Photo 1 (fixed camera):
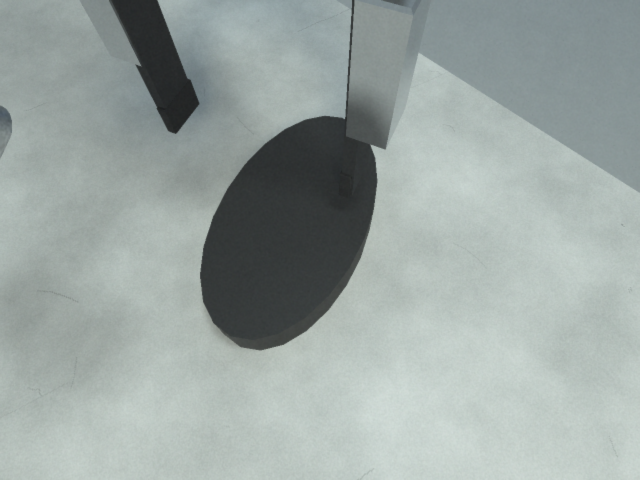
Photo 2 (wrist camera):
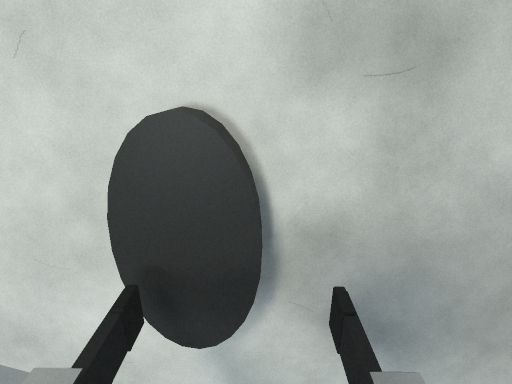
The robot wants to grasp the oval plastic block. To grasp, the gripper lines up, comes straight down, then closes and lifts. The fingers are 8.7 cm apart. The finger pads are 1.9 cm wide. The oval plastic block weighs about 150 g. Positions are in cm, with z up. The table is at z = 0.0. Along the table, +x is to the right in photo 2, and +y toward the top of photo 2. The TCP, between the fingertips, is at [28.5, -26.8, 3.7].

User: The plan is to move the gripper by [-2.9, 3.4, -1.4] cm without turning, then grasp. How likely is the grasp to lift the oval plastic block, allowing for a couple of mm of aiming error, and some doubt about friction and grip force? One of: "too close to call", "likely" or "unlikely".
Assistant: too close to call

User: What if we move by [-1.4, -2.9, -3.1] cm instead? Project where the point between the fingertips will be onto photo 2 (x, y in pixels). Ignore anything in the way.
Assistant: [218, 305]

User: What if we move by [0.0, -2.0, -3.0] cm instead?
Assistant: [240, 294]

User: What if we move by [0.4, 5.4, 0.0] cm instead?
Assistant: [242, 195]

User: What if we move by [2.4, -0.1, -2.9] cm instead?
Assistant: [283, 270]

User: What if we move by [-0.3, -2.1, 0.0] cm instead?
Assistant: [231, 339]

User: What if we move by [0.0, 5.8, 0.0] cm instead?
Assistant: [232, 186]

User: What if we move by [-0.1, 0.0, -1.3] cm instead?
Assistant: [235, 285]
